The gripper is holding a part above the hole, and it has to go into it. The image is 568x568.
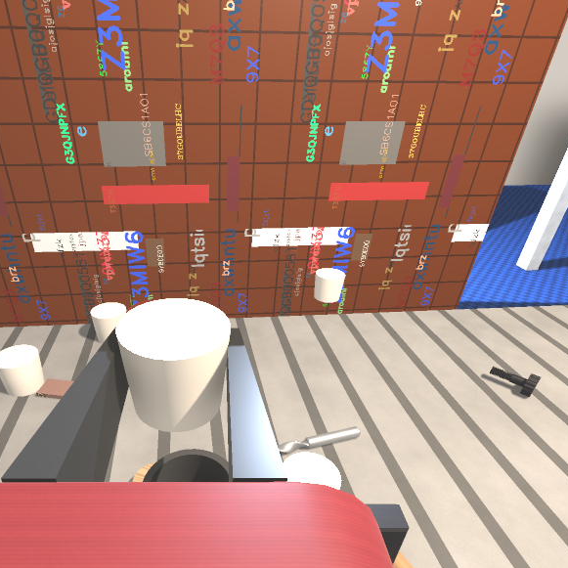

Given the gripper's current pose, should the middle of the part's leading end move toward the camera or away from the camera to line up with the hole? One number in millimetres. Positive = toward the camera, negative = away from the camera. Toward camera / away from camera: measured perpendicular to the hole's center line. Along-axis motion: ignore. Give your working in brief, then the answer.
Leading end at (178, 399), hole at (190, 486)
Gap along the axis ≈ 42.9 mm
Pushed straight in, it lands at (183, 478)
Its miss has a component of 8.9 px away from the camera
Scale that way ≈ 2.01 px/mm
Offset = 8.9 / 2.01 = 4.4 mm
Final answer: +4.4
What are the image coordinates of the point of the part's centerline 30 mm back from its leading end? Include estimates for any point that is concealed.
(174, 329)
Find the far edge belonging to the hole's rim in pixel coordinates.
(188, 454)
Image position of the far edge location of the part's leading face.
(176, 372)
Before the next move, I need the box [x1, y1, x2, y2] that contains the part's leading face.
[134, 372, 220, 432]
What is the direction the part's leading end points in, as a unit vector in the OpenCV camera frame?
[-0.02, 0.81, 0.59]
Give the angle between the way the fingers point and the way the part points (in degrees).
87°
